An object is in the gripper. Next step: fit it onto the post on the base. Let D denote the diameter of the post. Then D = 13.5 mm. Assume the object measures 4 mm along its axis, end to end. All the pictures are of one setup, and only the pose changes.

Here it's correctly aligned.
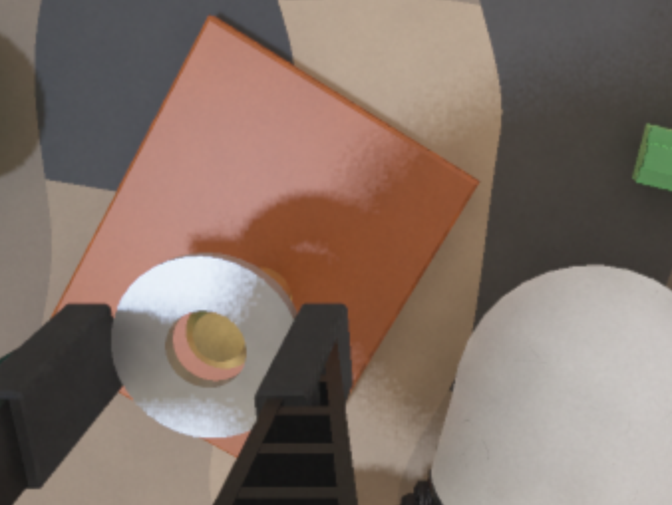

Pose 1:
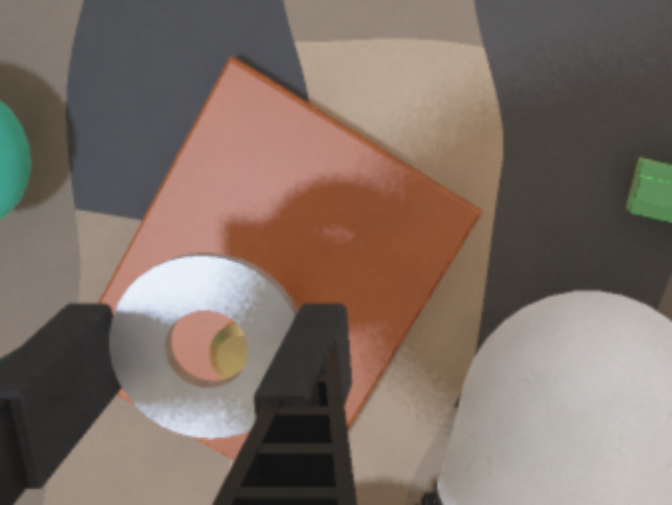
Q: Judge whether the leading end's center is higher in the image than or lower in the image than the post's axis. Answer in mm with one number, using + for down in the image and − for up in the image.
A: -7.7

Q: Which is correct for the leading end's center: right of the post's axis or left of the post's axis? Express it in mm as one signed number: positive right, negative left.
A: -0.3

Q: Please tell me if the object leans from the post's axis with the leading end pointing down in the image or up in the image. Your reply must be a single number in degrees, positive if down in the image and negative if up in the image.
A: -0.1

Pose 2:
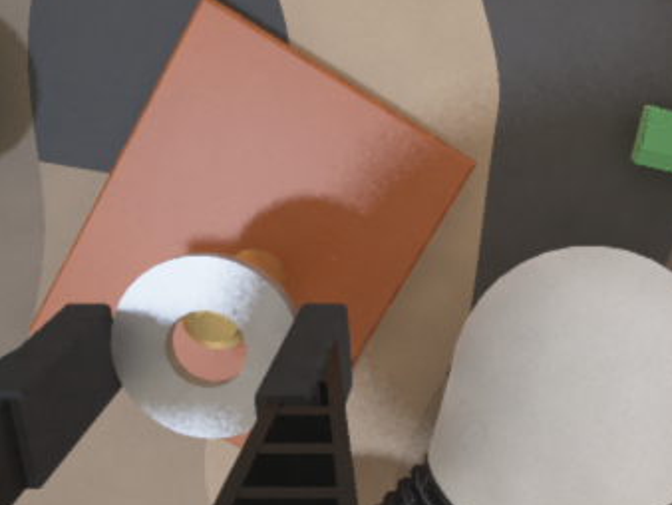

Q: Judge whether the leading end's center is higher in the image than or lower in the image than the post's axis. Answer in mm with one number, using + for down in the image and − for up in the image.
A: 4.1

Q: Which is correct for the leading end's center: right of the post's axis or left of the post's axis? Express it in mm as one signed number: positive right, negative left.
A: 0.5

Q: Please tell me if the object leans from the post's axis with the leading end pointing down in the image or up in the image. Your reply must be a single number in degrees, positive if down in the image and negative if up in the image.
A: 0.8

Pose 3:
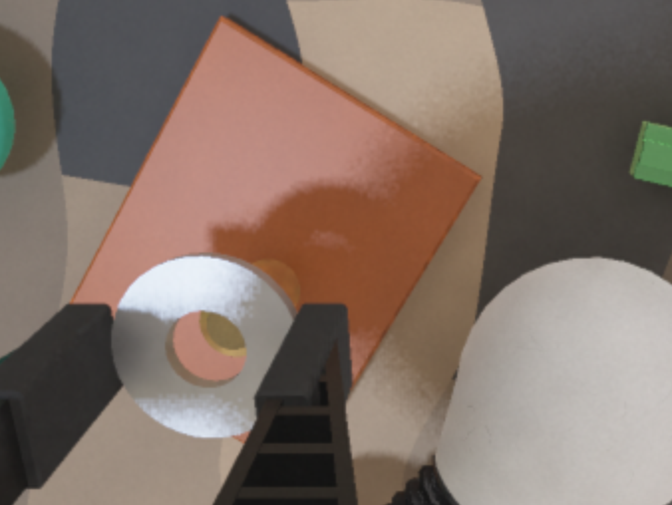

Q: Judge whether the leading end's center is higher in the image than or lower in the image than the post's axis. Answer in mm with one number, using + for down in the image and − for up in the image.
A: 0.0

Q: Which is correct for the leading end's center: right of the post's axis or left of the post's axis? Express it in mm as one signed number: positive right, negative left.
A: -0.2

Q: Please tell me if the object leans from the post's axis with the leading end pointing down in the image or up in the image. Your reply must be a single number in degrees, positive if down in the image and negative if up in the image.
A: 0.0

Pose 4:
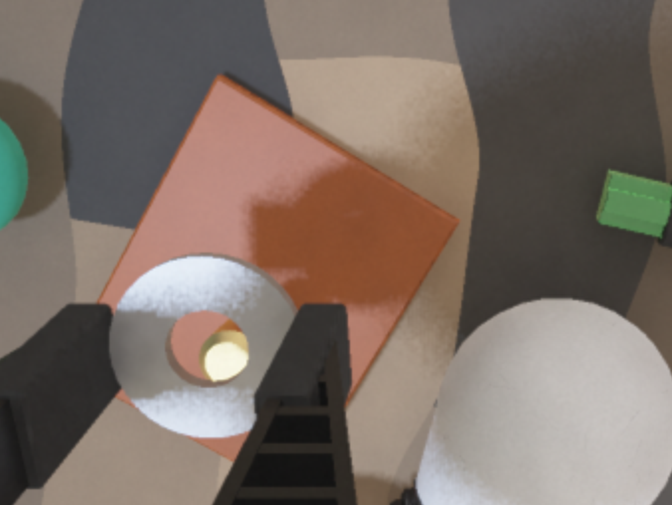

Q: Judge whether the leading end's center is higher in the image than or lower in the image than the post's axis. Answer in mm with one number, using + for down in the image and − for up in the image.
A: -12.6

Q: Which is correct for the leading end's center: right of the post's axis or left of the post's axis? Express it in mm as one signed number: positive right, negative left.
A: 5.3

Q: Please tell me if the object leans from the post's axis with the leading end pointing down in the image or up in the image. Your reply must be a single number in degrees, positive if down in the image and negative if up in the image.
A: 0.2

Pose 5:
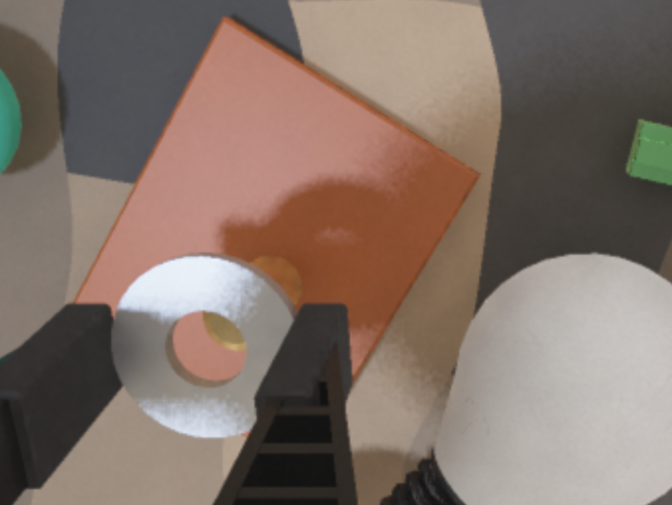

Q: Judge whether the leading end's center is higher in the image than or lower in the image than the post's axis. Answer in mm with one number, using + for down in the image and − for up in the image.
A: 0.1

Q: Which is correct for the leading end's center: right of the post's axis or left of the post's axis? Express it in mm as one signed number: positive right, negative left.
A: 0.2

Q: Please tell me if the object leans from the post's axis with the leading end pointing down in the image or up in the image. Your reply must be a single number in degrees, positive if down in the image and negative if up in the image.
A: -0.1

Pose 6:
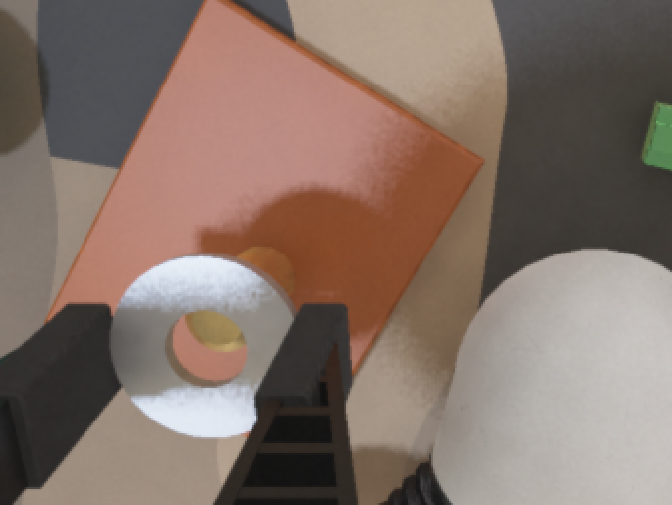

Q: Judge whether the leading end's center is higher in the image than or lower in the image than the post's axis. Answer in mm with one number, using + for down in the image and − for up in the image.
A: 3.1

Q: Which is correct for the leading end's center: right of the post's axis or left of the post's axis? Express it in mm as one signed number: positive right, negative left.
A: 0.1

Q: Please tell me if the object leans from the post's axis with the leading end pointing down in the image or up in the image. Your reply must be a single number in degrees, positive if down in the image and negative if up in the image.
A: 2.4
